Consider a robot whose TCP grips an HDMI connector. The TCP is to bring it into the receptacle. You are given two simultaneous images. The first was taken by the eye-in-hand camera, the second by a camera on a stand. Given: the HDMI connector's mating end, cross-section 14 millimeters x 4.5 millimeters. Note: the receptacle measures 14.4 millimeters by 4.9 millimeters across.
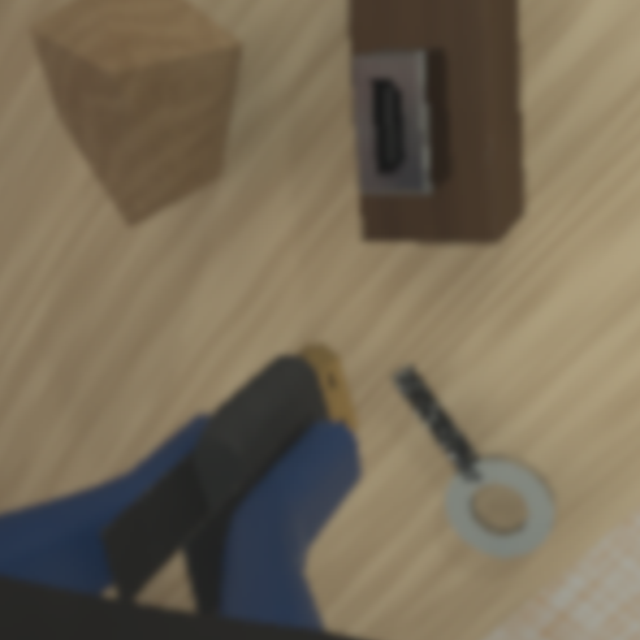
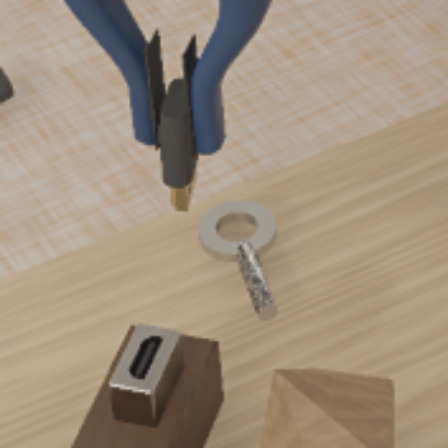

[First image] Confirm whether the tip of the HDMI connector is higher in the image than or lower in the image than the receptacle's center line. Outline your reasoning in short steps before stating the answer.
Tip at [335, 391], receptacle at [388, 125]
Gap along the axis ≈ 25.9 mm
Pushed straight in, it lands at [396, 328]
Its miss has a component of 203.4 px toward the bottom of the picture
Scale that way ≈ 6.51 px/mm
Offset = 203.4 / 6.51 = 31.2 mm
=> lower
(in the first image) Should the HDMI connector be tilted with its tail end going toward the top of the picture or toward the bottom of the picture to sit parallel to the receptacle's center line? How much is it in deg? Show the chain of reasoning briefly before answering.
Tip at [335, 391]
10 mm back along its center line: [304, 423]
If it were straight, that would be at [305, 422]
The difference has a component of 1.5 px toward the bottom of the picture
At about 7.51 px/mm, that's 1.5 / 7.51 = 0.2 mm
Its tail end leans asin(0.2 / 10) = 1° that way, so its tip points toward the top of the picture
=> up, 1°
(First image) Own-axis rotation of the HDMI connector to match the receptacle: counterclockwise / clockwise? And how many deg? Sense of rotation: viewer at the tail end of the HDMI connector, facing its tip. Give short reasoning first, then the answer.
Across its tip, its midline runs from [321, 342] to [349, 439]
Matched to the receptacle, that would run from [328, 342] to [342, 439]
So it's rolled about 8° counterclockwise
=> clockwise, 8°
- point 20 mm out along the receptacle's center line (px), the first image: [337, 147]
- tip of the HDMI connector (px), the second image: [183, 193]
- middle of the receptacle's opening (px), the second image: [144, 356]
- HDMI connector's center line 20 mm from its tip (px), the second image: [179, 130]
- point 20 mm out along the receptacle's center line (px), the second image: [137, 297]
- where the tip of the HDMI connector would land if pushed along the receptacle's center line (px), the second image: [191, 268]
